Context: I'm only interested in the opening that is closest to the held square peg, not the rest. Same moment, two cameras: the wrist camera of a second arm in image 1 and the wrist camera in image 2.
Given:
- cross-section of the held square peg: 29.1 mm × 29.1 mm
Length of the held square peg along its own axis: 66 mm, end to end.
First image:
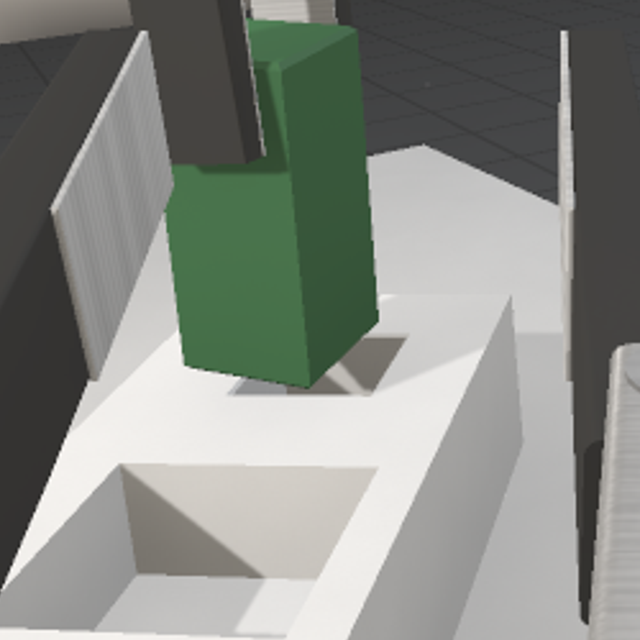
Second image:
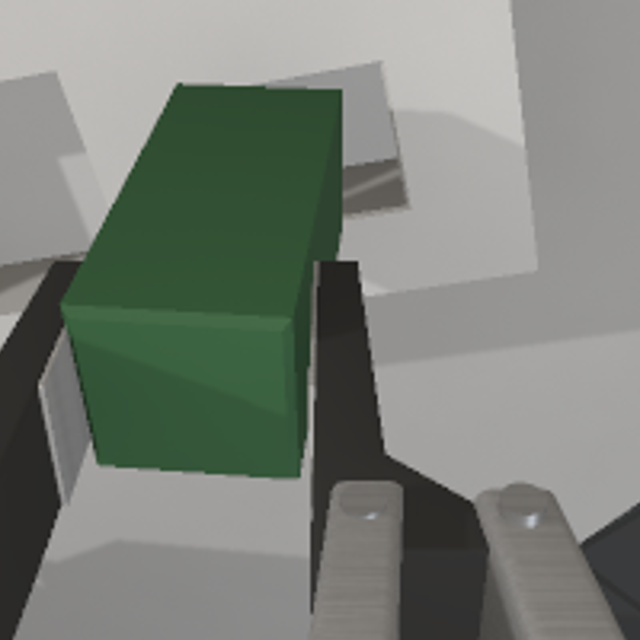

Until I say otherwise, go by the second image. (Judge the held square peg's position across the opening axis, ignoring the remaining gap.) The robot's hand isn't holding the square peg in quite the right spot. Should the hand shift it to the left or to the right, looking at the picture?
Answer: It should shift it to the right.

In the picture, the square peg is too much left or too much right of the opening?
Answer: Too much left
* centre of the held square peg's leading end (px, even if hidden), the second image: [264, 156]
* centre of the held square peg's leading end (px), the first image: [284, 347]

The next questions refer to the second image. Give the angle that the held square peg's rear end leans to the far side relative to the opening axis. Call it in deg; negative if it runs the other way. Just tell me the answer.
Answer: +4

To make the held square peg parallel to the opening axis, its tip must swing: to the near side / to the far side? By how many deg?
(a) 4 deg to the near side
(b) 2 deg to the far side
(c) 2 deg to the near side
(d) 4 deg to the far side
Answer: d
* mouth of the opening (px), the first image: [321, 363]
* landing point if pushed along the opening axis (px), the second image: [268, 140]
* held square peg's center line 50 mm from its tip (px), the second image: [210, 325]

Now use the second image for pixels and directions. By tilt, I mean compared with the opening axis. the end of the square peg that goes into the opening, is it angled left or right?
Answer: right

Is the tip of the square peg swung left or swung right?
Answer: It's swung right.
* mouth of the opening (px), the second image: [318, 152]
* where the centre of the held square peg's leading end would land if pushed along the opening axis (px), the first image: [288, 381]
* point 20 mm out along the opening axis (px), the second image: [311, 201]

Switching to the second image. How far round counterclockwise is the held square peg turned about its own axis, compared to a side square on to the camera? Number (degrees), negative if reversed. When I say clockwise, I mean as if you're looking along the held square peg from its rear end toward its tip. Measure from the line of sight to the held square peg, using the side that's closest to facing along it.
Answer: +18

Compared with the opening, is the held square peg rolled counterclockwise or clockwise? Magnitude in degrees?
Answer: clockwise, 12 deg
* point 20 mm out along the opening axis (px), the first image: [311, 275]
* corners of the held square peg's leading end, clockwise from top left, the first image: [192, 368], [263, 311], [371, 328], [308, 389]
